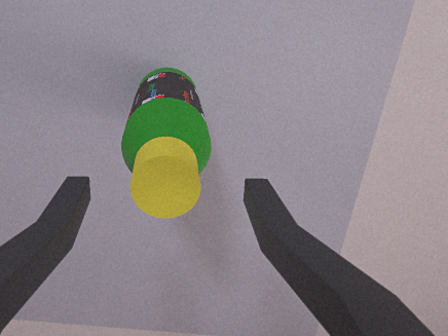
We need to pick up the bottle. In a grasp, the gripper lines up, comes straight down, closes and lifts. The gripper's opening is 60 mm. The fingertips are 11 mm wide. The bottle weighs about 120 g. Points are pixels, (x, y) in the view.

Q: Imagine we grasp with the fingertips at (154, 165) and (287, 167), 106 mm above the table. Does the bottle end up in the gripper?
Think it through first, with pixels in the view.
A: Way in: a finger hits the bottle at (131, 178).
Answer: No.
